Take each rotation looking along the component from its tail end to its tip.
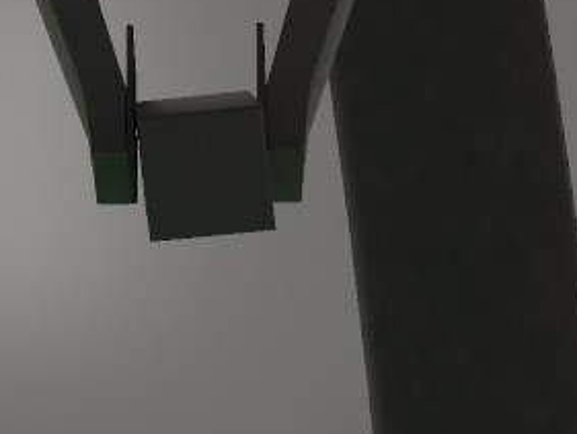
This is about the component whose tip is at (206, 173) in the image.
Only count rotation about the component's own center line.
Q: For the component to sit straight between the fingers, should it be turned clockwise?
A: no
